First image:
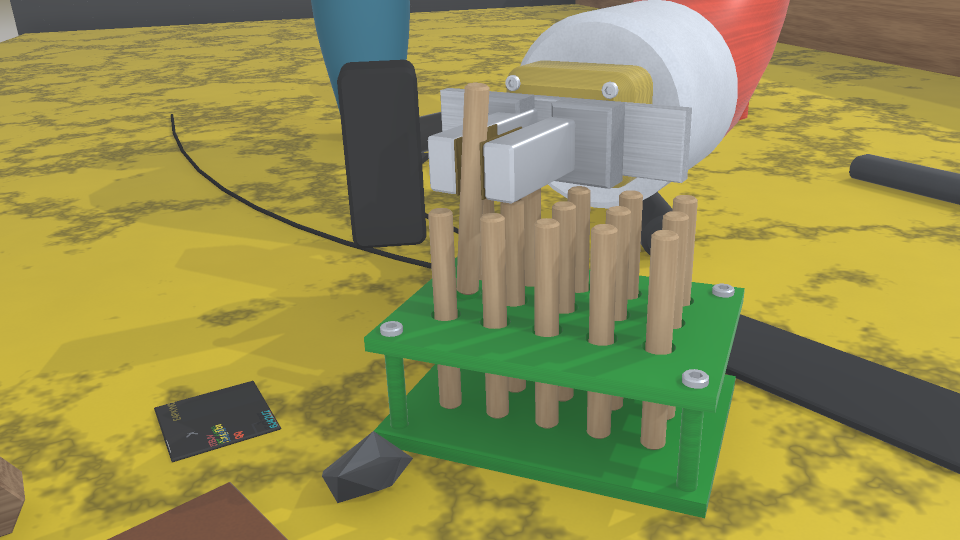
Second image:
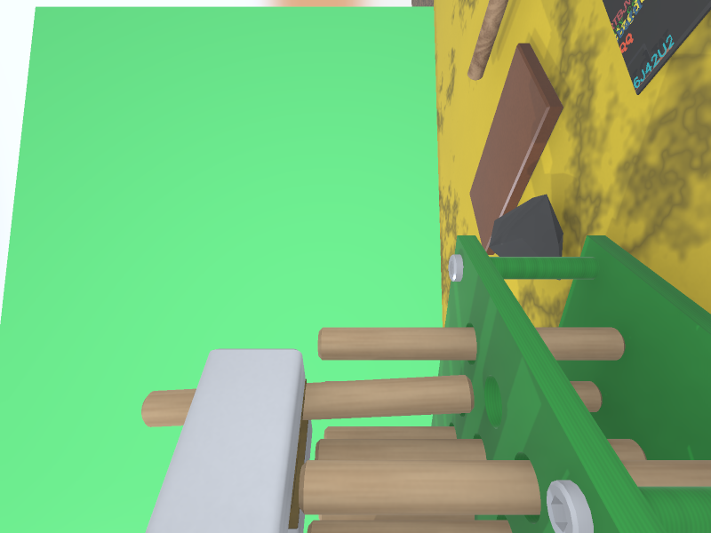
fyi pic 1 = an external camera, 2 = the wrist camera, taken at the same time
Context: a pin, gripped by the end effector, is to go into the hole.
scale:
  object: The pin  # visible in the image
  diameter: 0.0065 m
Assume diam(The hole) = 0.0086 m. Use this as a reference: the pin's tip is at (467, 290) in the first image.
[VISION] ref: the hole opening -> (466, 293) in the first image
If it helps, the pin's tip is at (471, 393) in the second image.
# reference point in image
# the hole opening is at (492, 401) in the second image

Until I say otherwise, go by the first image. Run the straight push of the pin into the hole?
Not yet. Tilt the pin's back end 5° to the left and 4° further from the camera, pivoting on its tip. Shift the pin 3.8 mm further from the camera. Then guide it straight in.
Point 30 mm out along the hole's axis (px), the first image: (462, 196)
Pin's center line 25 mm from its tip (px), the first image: (471, 211)
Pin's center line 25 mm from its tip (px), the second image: (332, 400)
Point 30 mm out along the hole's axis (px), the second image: (315, 401)
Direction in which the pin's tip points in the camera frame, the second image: [0.99, -0.07, -0.08]
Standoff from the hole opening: 2.6 mm
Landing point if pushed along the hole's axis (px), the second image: (485, 393)
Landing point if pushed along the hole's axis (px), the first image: (467, 298)

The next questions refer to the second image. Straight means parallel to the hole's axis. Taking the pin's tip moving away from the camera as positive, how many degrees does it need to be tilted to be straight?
5°
